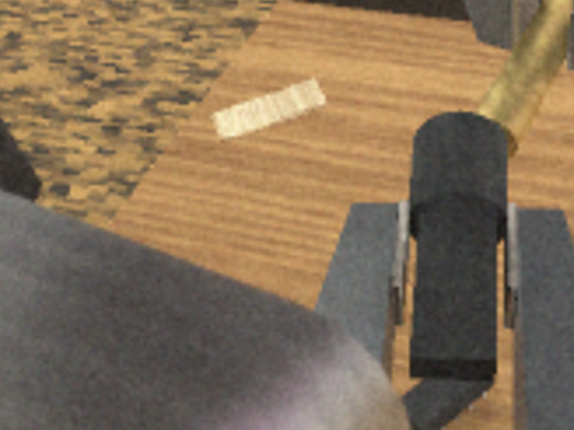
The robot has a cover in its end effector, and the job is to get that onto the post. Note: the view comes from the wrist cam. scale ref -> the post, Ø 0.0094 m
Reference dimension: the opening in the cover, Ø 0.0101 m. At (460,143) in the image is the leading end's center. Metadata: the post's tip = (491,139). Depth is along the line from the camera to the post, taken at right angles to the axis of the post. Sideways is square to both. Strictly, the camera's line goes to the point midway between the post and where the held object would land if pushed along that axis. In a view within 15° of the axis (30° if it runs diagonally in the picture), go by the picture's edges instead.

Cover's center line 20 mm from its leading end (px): (457,238)
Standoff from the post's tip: 0.0034 m
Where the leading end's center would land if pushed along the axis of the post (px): (468,130)
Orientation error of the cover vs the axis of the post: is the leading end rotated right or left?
Left
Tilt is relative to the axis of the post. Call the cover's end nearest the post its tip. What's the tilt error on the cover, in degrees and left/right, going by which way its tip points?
21° left
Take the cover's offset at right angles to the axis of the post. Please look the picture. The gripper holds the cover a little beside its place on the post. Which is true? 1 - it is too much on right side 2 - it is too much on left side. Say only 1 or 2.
2
